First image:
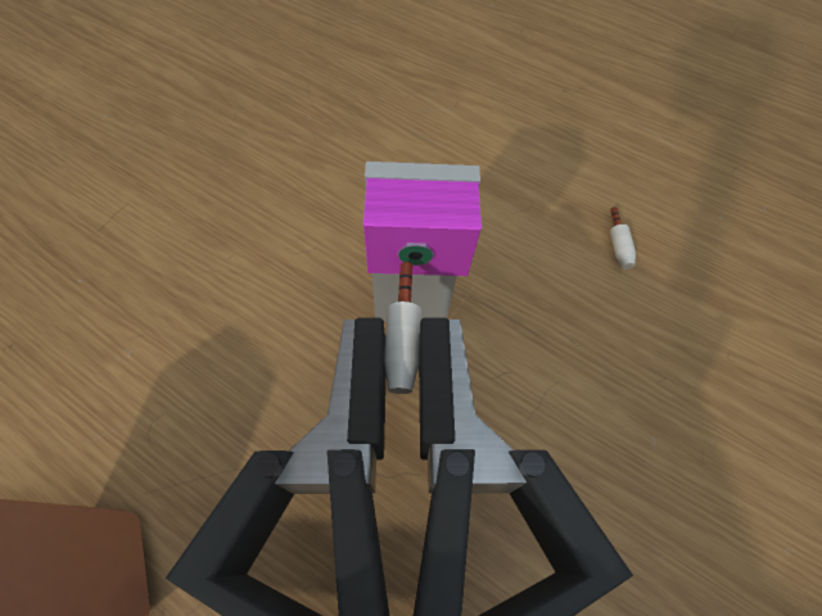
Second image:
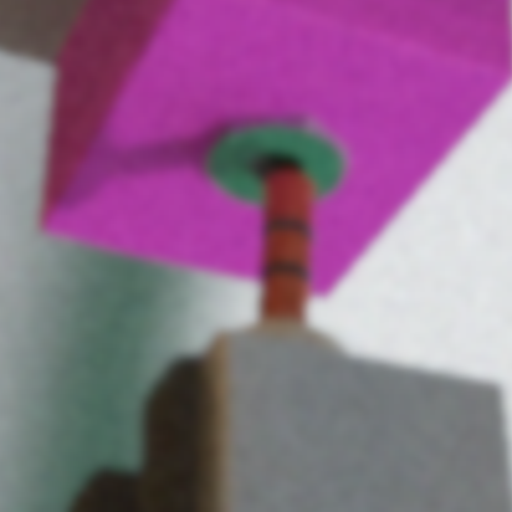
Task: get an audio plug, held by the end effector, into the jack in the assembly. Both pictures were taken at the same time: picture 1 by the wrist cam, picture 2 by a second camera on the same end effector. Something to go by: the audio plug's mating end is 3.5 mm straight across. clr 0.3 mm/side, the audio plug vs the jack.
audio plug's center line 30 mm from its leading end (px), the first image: (401, 367)
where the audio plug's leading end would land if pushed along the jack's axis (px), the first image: (406, 255)
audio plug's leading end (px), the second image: (289, 182)
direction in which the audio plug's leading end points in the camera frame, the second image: [0.03, -0.84, 0.54]
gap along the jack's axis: 3 mm
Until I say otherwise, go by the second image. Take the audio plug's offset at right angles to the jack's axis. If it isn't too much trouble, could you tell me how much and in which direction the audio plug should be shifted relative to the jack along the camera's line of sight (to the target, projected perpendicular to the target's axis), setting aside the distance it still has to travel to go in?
2 mm away from the camera
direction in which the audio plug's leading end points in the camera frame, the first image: [0.04, -0.90, 0.43]
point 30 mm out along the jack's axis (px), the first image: (414, 355)
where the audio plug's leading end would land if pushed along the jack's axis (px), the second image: (290, 148)
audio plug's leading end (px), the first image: (406, 264)
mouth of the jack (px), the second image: (276, 168)
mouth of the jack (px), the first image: (415, 255)
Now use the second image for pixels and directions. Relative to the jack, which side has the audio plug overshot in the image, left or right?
Right
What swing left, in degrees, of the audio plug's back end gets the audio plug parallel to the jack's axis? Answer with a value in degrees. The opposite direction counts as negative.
-1
